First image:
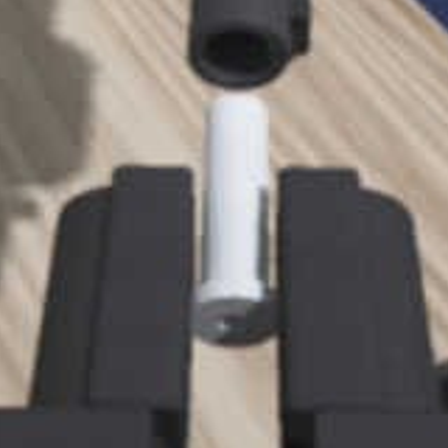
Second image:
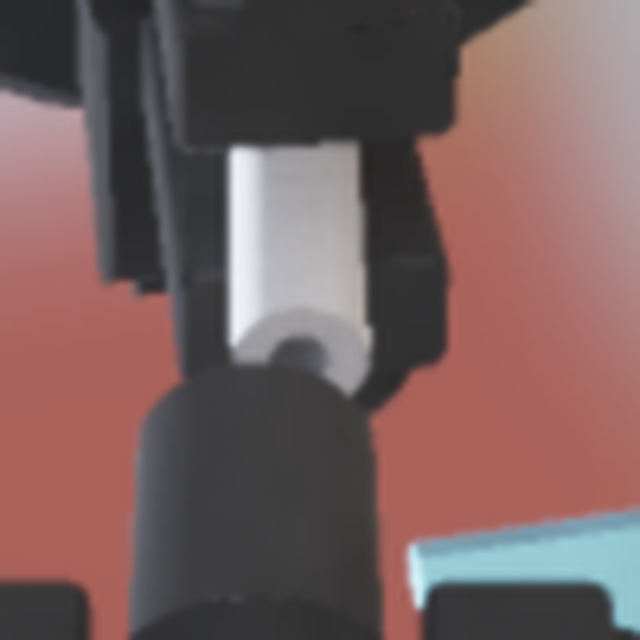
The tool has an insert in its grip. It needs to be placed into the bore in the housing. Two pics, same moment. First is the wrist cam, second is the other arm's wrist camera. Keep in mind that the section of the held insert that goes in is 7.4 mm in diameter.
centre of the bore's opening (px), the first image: (237, 57)
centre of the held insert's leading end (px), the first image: (235, 115)
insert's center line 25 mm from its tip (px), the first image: (234, 311)
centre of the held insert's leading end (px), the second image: (300, 360)
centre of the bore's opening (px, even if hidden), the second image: (255, 450)
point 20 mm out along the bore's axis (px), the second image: (255, 203)
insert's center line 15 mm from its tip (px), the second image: (296, 187)
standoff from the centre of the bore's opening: 6.8 mm
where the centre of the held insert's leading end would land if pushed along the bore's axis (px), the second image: (301, 450)
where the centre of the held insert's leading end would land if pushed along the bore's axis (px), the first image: (237, 70)
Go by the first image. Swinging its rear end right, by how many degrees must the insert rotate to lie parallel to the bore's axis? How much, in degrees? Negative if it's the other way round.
-1
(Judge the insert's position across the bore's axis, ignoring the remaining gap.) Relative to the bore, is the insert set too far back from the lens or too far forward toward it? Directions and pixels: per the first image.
Too far back from the lens, 2.4 mm.
